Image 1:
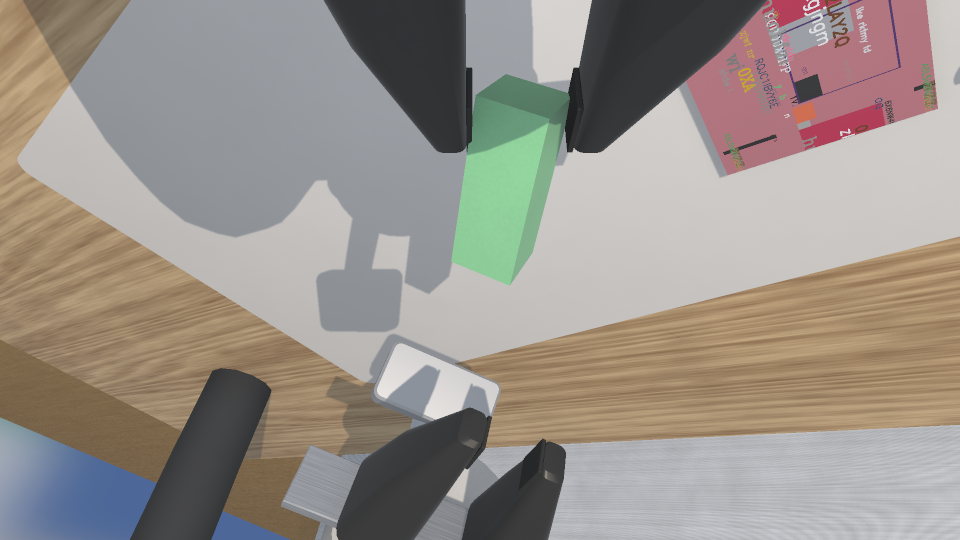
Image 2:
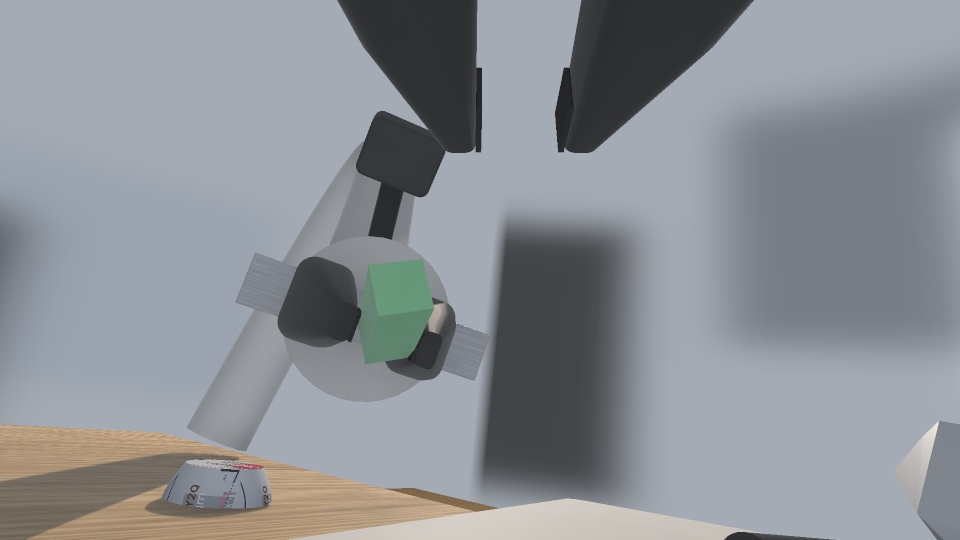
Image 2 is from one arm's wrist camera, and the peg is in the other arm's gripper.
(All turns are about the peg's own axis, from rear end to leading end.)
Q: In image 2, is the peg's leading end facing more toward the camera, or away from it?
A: Toward
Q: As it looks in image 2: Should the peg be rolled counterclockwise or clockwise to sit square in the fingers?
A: Clockwise
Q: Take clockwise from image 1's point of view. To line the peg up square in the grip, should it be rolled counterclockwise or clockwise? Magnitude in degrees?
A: 26° counterclockwise
